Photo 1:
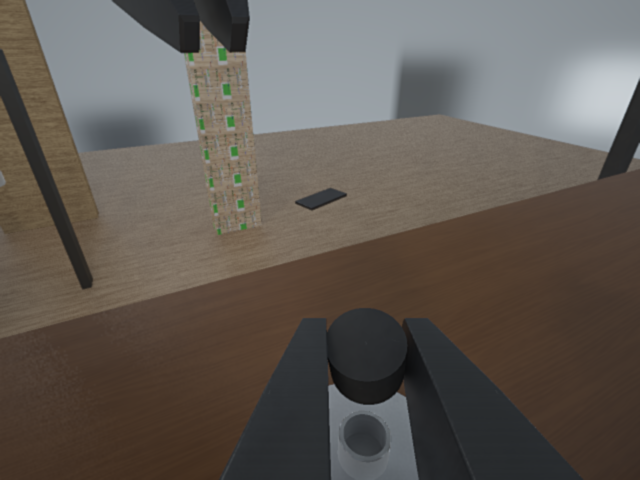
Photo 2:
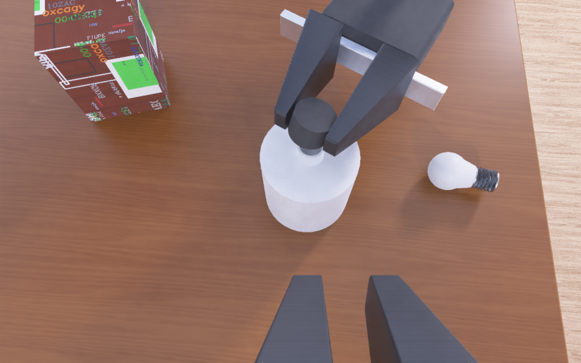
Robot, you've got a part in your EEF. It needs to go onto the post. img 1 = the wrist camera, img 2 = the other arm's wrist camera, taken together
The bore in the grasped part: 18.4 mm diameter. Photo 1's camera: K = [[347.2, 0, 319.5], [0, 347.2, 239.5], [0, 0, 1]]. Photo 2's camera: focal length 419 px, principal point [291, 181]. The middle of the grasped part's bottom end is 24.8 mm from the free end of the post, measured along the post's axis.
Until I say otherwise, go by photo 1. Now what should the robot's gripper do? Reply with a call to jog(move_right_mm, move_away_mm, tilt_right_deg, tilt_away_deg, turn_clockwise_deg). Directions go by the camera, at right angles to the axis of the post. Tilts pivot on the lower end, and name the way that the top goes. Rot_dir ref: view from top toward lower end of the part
jog(1.5, -5.6, 4, 15, 0)

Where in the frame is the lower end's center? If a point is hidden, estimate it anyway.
[366, 367]

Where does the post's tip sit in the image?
[364, 434]

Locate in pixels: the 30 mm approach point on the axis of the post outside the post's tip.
[371, 371]

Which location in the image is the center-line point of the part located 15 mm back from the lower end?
[365, 342]

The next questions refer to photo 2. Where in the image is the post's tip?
[311, 145]

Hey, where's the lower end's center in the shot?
[308, 132]

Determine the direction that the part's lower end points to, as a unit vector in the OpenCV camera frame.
[-0.22, 0.49, 0.84]

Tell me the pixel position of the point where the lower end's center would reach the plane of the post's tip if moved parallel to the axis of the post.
[306, 152]

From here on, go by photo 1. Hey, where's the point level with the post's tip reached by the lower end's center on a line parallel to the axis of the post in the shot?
[362, 417]

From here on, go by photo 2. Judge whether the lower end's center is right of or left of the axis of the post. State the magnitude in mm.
left, 2 mm

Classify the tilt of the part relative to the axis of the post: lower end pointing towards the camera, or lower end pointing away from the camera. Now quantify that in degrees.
towards, 9°

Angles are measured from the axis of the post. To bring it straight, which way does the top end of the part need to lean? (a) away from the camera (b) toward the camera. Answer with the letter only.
b
